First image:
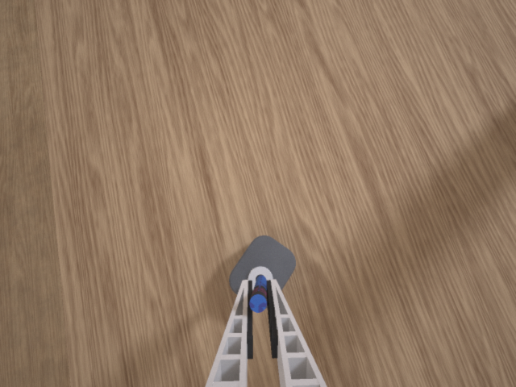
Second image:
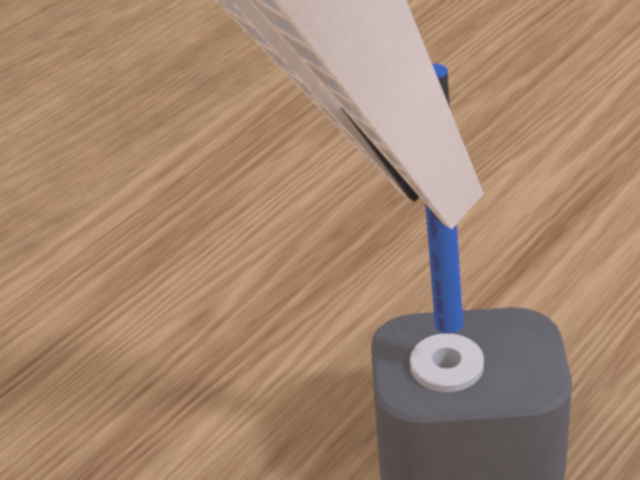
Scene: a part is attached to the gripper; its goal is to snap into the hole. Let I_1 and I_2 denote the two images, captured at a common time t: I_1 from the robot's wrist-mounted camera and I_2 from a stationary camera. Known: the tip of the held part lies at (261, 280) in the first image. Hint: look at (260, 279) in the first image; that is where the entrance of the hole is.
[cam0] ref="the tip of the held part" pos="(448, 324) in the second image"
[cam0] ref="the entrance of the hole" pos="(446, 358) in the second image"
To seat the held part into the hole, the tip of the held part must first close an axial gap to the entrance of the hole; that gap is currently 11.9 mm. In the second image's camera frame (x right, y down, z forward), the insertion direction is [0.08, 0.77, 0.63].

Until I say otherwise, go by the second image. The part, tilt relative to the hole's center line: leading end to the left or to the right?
Right
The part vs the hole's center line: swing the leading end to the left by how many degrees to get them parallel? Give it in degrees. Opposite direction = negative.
2.3
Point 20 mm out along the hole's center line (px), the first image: (261, 283)
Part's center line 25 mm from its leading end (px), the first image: (260, 286)
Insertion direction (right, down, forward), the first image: [-0.02, 0.22, 0.97]
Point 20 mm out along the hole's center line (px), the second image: (445, 301)
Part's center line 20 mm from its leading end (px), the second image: (444, 262)
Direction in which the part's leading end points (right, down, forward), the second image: [0.12, 0.79, 0.60]
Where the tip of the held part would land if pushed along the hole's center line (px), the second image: (449, 357)
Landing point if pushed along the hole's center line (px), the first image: (260, 278)
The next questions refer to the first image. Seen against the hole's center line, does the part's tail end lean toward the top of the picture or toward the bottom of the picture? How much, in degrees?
0.4° down
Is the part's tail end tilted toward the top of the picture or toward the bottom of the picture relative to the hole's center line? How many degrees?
0.4° down
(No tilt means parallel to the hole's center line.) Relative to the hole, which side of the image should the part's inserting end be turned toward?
Left
